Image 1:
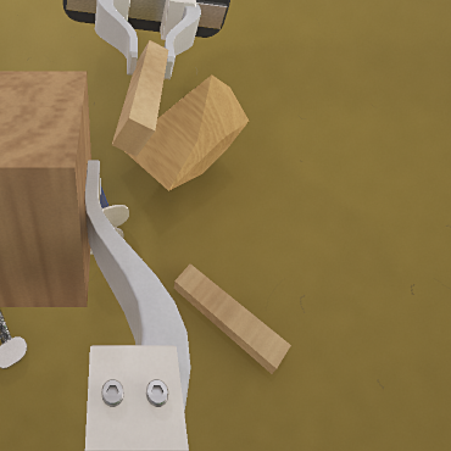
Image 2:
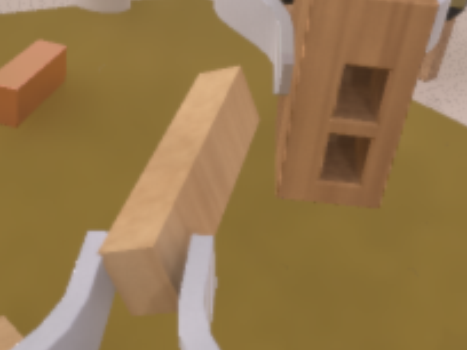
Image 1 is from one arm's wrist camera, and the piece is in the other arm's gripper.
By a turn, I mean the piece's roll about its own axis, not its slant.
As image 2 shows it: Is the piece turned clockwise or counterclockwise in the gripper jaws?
counterclockwise
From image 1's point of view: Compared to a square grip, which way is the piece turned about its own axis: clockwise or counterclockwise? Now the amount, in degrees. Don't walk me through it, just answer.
clockwise, 18 deg
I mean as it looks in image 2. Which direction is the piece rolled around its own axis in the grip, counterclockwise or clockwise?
counterclockwise
